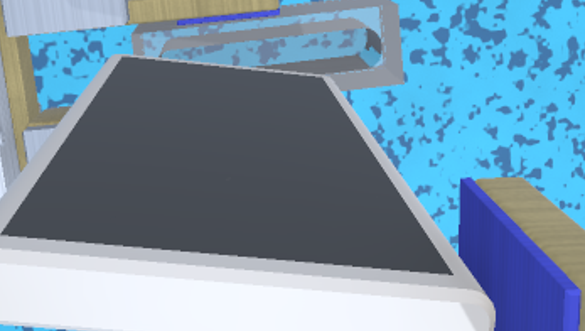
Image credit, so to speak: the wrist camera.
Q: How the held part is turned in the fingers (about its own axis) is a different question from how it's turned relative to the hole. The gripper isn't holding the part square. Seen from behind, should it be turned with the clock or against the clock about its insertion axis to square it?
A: It should be turned against the clock.
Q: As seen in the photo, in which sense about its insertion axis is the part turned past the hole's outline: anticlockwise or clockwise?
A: clockwise
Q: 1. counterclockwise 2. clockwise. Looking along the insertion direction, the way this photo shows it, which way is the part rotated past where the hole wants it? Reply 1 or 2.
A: 2
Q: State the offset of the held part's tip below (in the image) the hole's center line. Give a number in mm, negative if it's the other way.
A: 3.7
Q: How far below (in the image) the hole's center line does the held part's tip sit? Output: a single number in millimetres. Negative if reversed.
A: 3.7
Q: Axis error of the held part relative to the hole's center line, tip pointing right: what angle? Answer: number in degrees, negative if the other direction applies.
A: 0
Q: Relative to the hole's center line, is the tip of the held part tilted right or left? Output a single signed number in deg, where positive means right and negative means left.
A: 0
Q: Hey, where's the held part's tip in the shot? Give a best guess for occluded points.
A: (221, 79)
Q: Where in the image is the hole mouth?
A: (269, 59)
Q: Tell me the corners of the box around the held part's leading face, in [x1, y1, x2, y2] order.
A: [111, 57, 328, 101]
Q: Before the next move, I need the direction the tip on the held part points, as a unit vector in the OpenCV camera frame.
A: [-0.05, -0.15, 0.99]
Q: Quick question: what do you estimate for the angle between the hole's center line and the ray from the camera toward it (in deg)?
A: 12°
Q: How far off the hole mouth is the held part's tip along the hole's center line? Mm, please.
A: Hard to tell when looking along the axis: probably 8 to 33 mm. A side view would settle it.
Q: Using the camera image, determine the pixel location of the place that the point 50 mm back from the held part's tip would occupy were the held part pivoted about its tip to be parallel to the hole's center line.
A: (222, 123)
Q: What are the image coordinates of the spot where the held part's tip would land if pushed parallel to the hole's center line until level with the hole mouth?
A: (221, 71)
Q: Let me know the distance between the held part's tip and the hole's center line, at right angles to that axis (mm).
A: 16.3 mm
